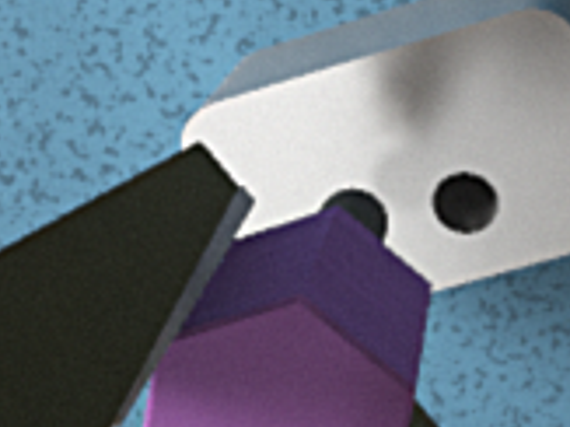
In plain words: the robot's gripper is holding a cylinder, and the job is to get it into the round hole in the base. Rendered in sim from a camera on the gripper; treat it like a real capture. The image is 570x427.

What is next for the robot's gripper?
Swing the cylinder's back end 7 degrees away from the viewer, pivoting on its tip. Move the cylinder 13.0 mm to the right. Then guide it straight in.
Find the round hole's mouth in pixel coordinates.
[465, 203]
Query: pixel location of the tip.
[353, 222]
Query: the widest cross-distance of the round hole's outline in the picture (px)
67
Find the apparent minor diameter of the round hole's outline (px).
61
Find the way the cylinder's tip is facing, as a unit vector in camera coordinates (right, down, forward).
[-0.01, -0.19, 0.98]
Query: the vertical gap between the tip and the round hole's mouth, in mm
15.2
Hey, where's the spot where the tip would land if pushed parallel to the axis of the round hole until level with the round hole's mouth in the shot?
[372, 174]
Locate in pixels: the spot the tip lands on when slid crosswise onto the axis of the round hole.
[454, 253]
